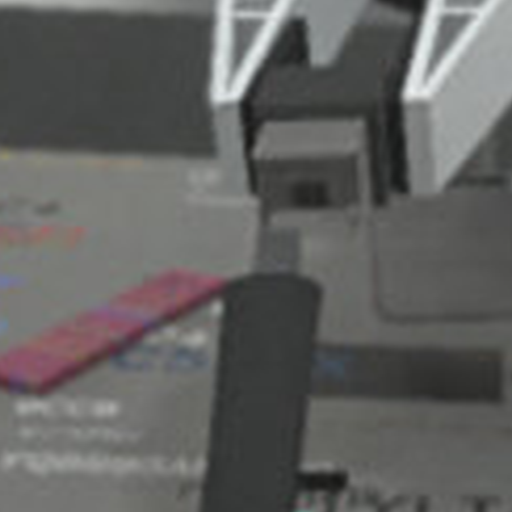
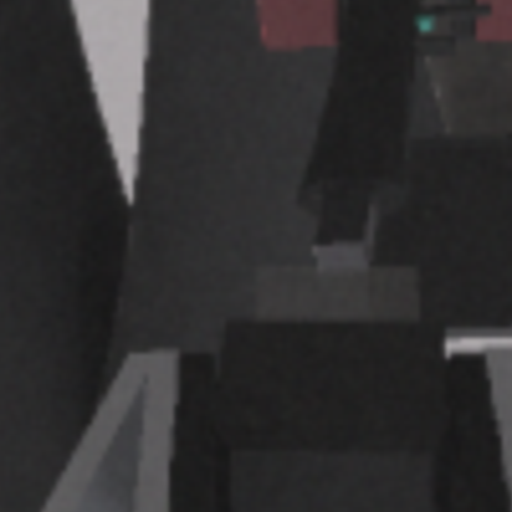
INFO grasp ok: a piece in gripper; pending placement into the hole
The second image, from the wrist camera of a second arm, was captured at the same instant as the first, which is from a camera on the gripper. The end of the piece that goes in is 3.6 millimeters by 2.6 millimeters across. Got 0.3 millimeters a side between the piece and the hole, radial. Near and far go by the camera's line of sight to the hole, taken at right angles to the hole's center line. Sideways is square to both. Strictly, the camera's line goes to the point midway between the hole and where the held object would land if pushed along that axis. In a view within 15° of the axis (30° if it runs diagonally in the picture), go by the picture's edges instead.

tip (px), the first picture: (279, 239)
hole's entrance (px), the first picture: (308, 197)
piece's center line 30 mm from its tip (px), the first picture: (254, 455)
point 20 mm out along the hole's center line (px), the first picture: (278, 290)
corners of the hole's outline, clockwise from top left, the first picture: (285, 183), (327, 182), (329, 210), (289, 211)
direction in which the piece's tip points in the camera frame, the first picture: [-0.12, -0.49, 0.86]
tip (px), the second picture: (341, 258)
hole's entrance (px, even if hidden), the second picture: (337, 328)
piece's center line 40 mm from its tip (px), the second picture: (383, 11)
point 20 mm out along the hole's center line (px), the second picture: (341, 197)
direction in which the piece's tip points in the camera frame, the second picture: [-0.12, 0.43, -0.89]
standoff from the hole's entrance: 16.9 mm
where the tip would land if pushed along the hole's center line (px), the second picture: (338, 374)
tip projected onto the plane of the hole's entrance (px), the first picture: (304, 165)

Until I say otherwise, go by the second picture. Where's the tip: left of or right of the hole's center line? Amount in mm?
right, 0.1 mm

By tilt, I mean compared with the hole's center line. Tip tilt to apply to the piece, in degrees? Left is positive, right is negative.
-4°

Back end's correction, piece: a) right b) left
b

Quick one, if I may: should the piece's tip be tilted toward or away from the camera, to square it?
Toward

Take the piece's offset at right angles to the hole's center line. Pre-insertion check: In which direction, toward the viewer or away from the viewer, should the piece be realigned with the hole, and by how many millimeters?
Toward the viewer, 3.5 mm

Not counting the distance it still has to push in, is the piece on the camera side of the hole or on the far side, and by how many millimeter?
On the far side, 3.5 mm.

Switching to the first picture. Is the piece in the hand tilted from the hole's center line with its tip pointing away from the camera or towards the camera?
towards

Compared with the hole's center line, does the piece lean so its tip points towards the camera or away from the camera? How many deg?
towards, 3°

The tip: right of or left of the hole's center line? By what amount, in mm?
left, 1.3 mm

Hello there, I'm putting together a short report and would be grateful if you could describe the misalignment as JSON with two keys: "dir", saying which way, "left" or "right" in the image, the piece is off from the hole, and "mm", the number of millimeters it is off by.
{"dir": "left", "mm": 1.3}
